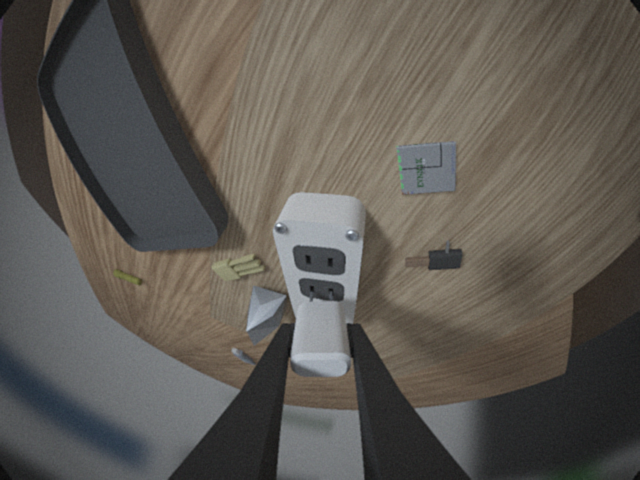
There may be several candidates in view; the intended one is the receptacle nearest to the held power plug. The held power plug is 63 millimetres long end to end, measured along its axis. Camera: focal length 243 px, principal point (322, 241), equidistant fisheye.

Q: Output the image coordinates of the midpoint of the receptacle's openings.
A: (321, 290)

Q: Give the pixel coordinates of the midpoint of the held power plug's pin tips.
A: (321, 295)

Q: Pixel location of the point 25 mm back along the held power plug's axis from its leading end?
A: (321, 318)

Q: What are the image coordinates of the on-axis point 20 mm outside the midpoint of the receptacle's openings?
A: (315, 316)

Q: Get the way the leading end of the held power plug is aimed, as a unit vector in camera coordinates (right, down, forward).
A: [0.00, -0.33, 0.95]

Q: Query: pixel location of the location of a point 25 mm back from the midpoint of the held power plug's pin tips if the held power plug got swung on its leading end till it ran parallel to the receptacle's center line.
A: (313, 329)

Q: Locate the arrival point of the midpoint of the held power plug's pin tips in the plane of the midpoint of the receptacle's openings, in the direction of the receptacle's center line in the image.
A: (321, 292)

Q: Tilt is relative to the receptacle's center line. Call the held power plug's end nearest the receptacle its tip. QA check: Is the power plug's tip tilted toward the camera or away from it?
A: The tip is tilted 27° away from the camera.

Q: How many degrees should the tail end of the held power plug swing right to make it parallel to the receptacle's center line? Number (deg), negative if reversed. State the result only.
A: -7

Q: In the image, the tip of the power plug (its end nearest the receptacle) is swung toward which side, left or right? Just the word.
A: left

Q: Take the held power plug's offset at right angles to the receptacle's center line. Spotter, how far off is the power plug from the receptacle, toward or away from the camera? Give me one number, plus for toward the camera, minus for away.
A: -2 mm

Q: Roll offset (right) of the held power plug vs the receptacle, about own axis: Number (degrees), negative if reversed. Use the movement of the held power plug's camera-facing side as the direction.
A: -2
